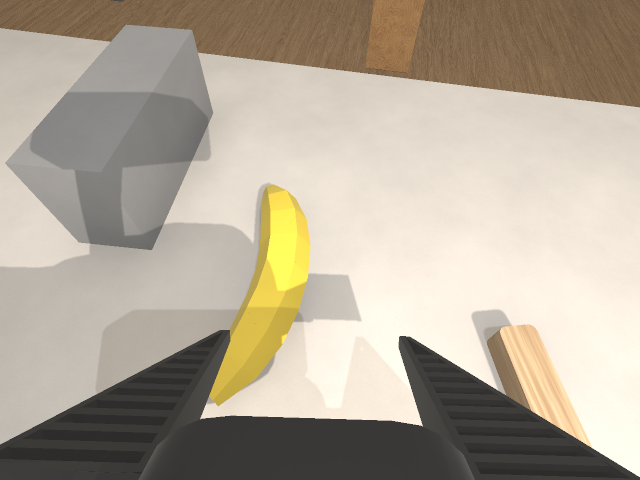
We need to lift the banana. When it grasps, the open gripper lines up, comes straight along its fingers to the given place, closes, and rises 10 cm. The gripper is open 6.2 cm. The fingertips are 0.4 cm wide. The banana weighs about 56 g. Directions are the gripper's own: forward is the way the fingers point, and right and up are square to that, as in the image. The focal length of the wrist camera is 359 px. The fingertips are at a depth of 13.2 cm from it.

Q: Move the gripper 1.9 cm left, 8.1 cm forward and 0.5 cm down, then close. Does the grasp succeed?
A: Yes

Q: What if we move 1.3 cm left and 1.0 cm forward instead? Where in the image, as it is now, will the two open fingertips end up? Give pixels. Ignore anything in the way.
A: [204, 322] and [361, 327]

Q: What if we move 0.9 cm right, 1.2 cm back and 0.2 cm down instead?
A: [247, 361] and [431, 368]

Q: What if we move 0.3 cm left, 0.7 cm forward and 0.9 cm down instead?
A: [226, 346] and [384, 351]
